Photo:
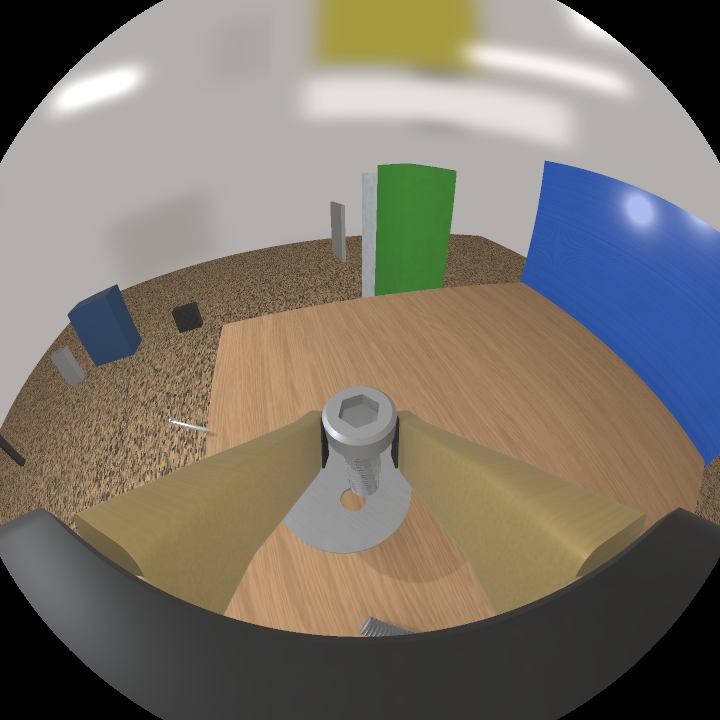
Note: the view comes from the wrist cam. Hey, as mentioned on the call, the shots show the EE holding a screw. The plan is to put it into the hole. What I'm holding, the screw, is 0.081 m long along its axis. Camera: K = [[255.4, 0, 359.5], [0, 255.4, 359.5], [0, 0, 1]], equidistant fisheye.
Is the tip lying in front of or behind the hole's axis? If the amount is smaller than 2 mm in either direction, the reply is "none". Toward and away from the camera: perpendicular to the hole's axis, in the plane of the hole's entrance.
none
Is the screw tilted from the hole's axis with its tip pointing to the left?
No
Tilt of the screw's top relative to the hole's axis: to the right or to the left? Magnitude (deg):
Left, 2 degrees
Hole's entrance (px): x=353, y=499
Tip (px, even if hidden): x=364, y=483
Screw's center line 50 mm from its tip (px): x=361, y=447
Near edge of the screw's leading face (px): x=364, y=495
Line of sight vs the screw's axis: 21 degrees
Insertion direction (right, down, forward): [0.00, 0.76, 0.66]
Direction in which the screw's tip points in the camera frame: [0.04, 0.76, 0.65]
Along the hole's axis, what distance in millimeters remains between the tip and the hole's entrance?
Hard to tell at this size: probably 26 to 48 mm. A closer look would settle it.
